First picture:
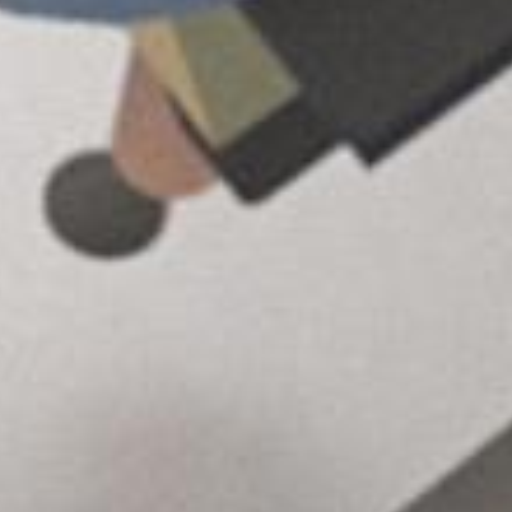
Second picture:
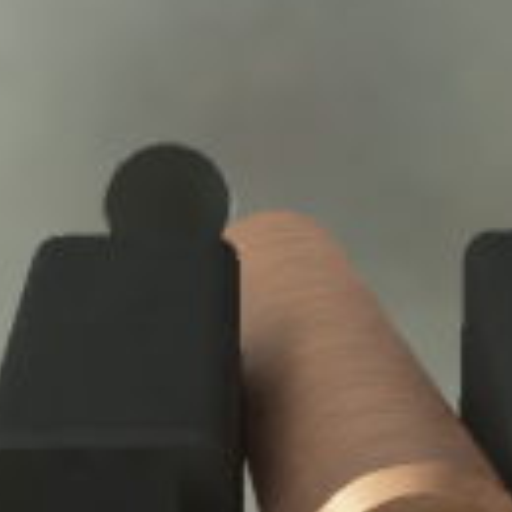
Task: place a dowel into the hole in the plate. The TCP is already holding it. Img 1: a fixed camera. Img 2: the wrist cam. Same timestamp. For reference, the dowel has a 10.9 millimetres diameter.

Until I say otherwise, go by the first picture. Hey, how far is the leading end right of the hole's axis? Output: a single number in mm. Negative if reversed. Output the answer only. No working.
4.9
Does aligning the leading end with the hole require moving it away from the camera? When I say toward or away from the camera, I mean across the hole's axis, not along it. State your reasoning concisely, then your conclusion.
Leading end at [171, 146], hole at [106, 203]
Gap along the axis ≈ 25.1 mm
Pushed straight in, it lands at [148, 279]
Its miss has a component of 68.7 px toward the camera
Scale that way ≈ 9.75 px/mm
Offset = 68.7 / 9.75 = 7.0 mm
=> Yes
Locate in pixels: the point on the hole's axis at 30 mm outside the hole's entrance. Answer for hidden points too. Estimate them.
[131, 39]
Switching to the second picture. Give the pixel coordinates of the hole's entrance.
[167, 207]
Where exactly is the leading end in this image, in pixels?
[275, 281]
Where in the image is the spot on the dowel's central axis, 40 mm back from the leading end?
[357, 462]
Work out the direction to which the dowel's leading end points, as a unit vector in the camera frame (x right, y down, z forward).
[-0.13, -0.09, 0.99]
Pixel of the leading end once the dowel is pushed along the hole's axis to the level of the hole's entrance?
[264, 218]
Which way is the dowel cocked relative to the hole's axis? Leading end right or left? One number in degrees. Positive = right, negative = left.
-4
